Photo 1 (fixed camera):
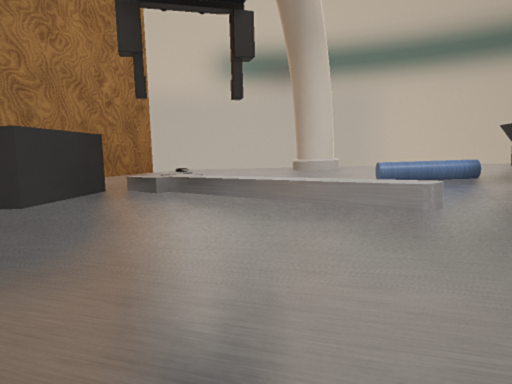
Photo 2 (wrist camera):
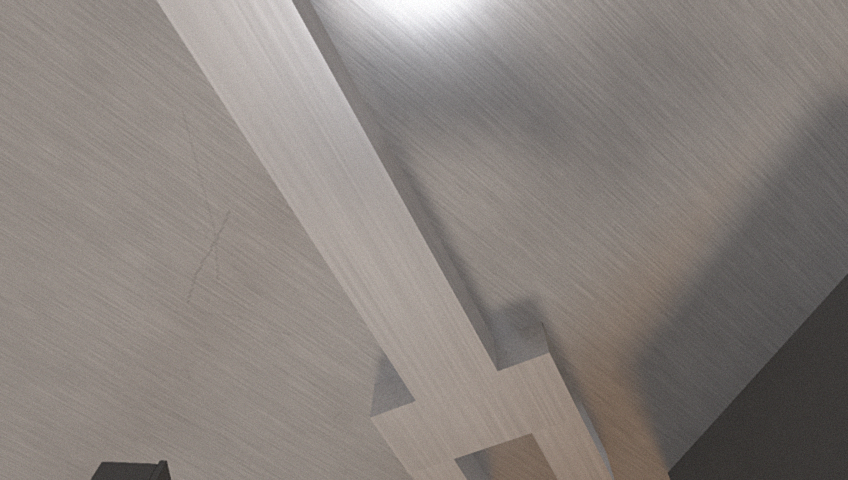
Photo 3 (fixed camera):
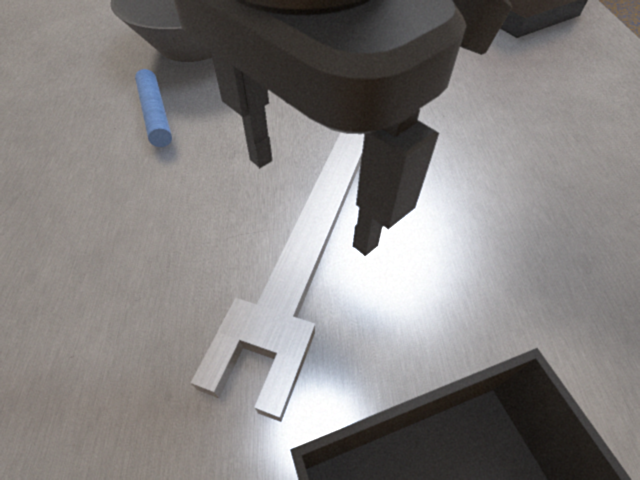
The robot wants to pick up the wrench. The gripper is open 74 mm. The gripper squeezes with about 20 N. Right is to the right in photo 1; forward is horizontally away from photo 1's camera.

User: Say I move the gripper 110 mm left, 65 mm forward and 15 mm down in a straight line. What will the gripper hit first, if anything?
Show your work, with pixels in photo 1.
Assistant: Path of the gripper's tip: (191, 99) to (96, 126)
Height above the table: 83 mm to 67 mm
Nothing is in the way.
Answer: Nothing
